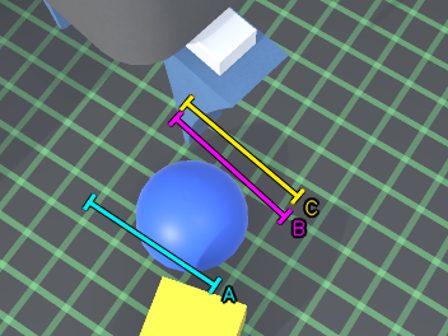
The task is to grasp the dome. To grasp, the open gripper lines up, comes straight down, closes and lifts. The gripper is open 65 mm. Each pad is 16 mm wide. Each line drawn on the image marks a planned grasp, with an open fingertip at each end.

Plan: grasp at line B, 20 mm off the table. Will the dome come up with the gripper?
No.
